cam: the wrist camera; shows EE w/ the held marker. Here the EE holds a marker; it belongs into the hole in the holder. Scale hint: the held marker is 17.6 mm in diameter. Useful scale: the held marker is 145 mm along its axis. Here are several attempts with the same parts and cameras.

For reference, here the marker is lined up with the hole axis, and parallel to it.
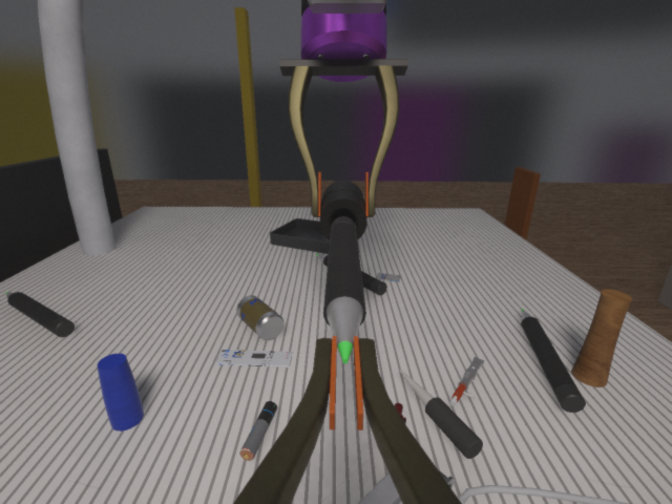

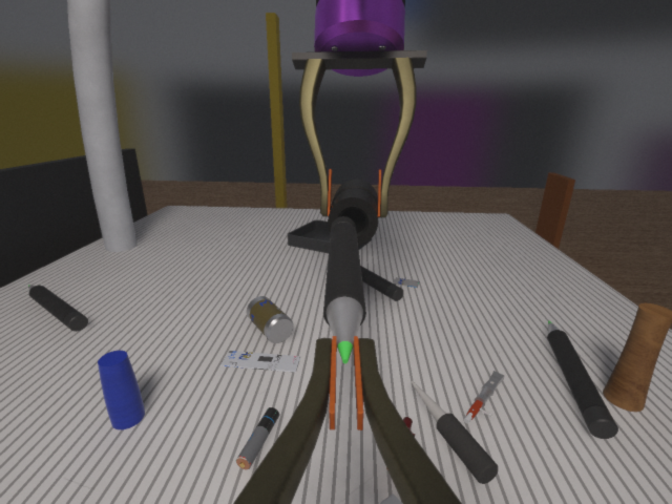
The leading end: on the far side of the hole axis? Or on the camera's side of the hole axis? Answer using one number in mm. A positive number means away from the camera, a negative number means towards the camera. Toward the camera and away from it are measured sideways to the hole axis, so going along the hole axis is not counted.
5.3
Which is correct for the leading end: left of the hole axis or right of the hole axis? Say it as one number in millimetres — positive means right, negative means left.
-5.7
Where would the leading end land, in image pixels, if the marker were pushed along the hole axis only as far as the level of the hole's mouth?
(343, 227)

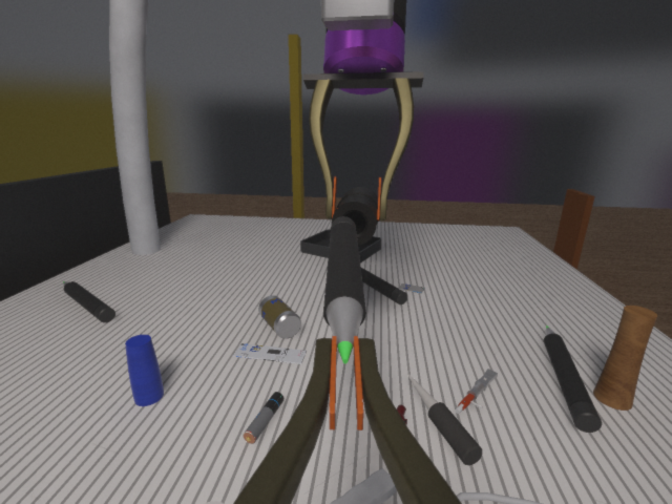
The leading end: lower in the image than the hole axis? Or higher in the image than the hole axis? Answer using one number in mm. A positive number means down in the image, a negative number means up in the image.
-3.7
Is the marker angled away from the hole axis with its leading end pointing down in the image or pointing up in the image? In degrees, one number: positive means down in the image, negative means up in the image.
-3
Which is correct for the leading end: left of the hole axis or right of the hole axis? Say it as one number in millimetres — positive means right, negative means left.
-4.9
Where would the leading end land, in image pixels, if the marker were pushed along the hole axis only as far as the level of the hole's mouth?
(347, 219)
